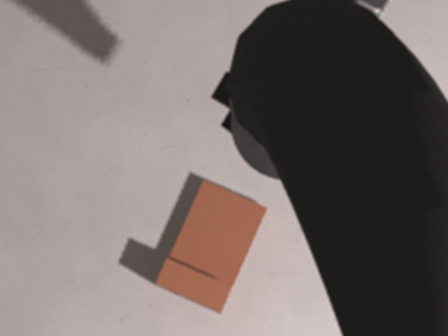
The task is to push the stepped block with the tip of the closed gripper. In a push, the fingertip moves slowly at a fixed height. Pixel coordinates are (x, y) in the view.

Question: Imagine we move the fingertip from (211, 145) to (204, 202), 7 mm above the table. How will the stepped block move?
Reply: It slides along with almost no turn.
